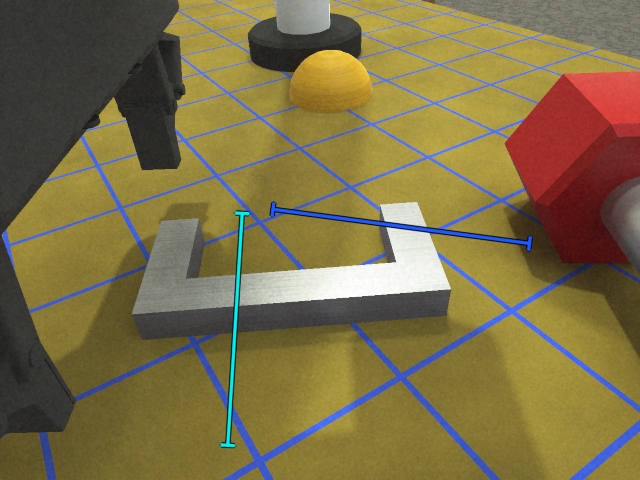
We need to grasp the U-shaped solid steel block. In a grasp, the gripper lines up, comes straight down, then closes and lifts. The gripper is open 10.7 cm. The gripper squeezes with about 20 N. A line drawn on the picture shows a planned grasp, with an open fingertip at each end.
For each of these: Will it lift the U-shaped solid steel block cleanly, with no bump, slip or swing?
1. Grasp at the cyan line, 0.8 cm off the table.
Yes
